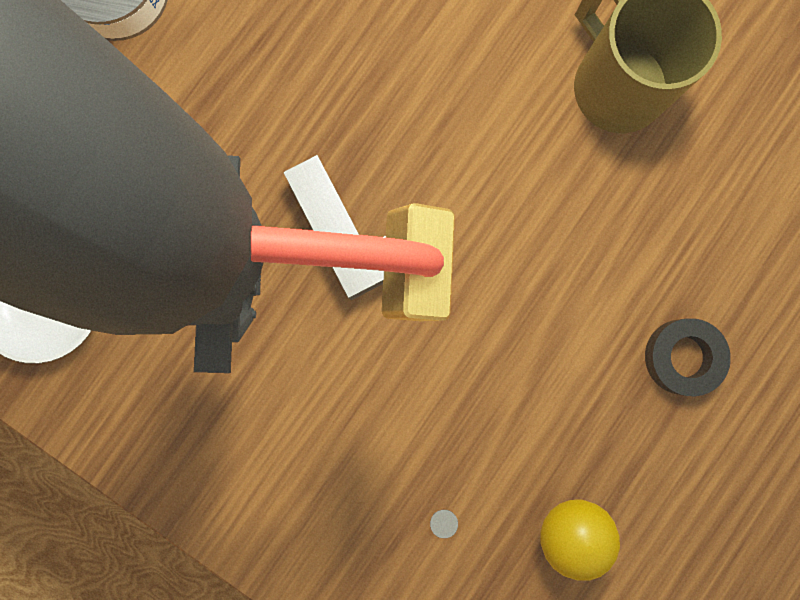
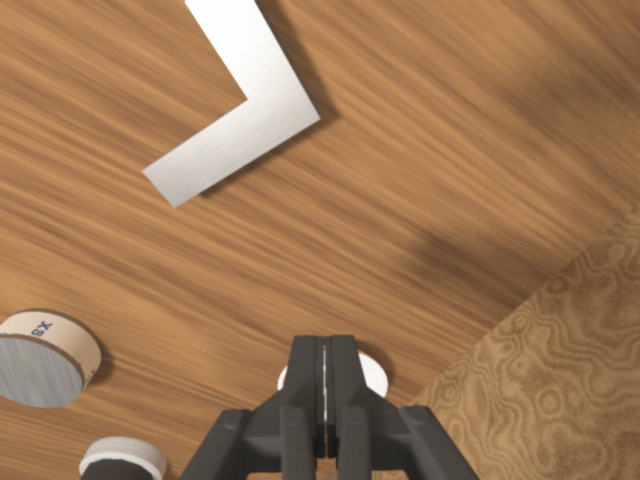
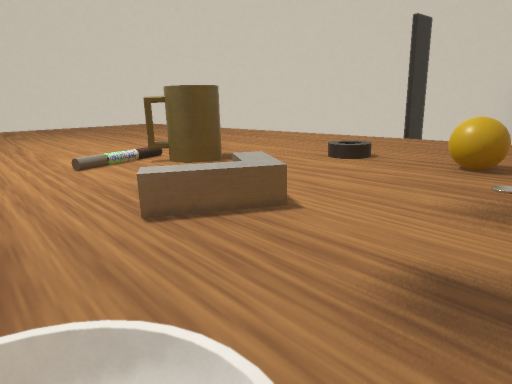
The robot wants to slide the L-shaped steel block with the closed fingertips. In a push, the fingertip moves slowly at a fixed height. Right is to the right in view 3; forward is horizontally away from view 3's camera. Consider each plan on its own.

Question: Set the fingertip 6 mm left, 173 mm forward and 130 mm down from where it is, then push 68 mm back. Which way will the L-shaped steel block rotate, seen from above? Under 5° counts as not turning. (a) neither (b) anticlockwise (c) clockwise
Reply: c

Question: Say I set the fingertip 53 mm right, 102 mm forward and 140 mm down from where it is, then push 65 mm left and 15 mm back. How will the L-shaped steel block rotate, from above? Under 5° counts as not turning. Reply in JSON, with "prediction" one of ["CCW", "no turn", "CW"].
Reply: {"prediction": "CCW"}
